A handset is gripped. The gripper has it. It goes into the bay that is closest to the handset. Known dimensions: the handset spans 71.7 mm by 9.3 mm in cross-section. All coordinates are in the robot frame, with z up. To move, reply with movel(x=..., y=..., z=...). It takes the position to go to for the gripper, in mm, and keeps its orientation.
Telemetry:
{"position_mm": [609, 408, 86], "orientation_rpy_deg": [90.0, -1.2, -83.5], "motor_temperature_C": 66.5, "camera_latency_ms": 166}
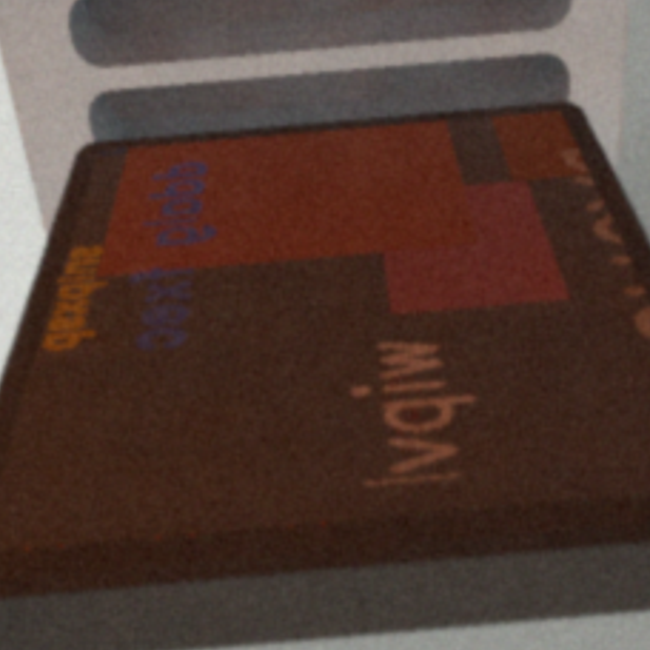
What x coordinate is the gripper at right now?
609

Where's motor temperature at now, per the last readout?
66.5 C

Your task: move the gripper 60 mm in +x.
movel(x=669, y=408, z=86)
